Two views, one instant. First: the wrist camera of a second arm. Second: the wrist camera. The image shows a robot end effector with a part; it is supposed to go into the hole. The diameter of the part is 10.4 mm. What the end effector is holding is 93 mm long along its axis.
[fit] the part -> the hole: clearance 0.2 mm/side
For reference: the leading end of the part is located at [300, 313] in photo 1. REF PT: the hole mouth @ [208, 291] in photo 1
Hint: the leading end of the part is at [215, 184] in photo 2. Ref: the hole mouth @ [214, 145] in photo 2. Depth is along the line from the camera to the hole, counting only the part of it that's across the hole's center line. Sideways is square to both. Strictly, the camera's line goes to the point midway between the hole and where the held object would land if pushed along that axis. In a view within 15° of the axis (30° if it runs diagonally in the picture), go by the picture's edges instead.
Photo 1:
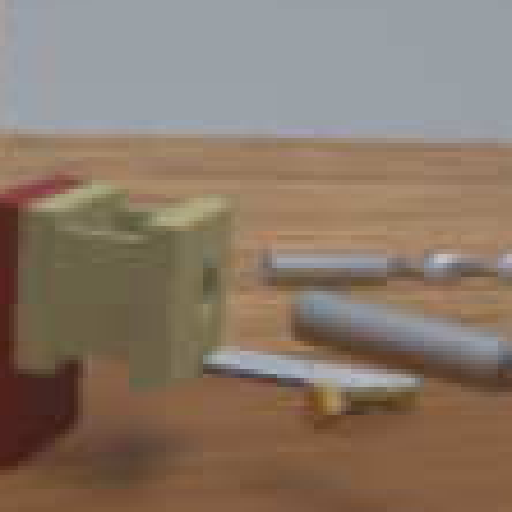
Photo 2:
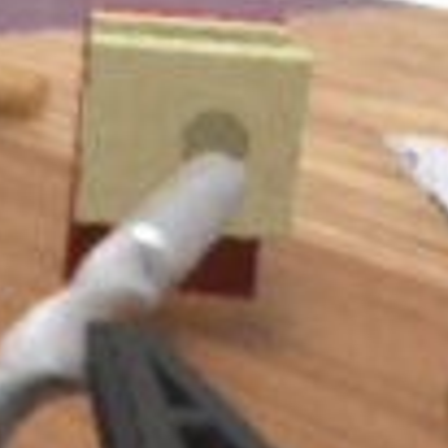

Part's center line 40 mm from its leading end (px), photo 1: [497, 365]
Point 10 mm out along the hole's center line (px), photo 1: [258, 298]
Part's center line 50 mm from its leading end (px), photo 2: [115, 289]
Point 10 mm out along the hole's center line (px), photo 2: [220, 161]
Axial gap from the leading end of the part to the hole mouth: 19 mm
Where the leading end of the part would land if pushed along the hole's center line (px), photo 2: [204, 152]
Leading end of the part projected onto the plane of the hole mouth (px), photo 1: [205, 299]
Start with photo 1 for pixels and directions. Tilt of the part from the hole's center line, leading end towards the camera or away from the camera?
Away
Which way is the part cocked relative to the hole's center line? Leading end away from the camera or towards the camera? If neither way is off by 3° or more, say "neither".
Away
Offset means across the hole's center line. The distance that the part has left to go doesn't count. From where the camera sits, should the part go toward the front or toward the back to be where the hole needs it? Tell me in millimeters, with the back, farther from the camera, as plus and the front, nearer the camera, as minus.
+1 mm
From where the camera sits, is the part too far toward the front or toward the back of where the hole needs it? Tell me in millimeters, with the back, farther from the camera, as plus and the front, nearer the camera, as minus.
-1 mm
